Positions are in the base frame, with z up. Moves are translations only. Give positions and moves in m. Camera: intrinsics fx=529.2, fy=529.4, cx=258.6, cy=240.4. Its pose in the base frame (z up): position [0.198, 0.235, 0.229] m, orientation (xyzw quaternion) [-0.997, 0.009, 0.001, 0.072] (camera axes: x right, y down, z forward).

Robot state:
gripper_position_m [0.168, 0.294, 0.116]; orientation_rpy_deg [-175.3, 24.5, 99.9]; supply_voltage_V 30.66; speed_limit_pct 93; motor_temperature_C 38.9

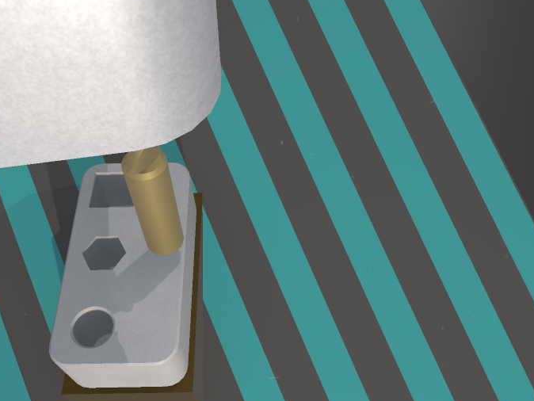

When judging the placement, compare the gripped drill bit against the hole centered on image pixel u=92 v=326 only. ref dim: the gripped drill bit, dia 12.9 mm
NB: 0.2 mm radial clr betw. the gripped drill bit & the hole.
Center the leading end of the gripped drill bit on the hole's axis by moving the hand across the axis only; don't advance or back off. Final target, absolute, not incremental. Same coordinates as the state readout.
[0.145, 0.268, 0.127]
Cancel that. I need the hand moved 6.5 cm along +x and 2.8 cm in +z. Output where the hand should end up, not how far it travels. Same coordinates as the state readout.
[0.233, 0.294, 0.144]
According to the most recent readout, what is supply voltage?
30.66 V
